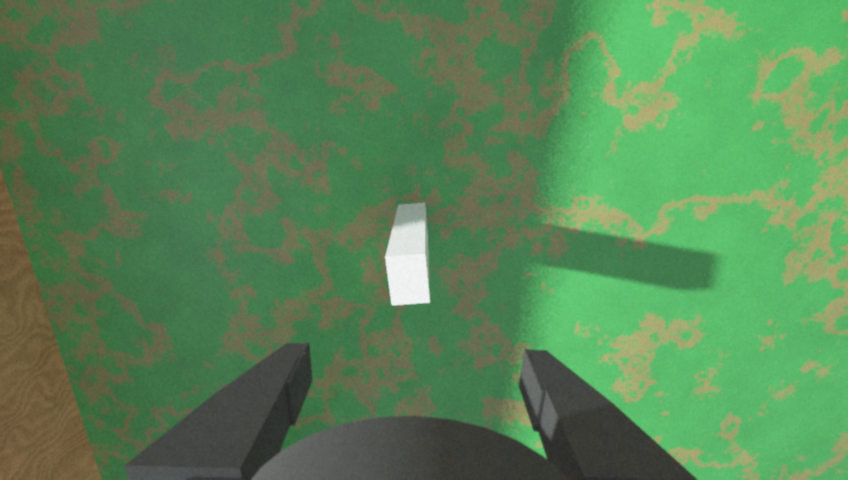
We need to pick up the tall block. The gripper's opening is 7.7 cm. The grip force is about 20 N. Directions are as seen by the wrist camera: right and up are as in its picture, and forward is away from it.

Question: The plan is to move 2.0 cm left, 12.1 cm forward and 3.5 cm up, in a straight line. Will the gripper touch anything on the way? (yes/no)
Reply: no
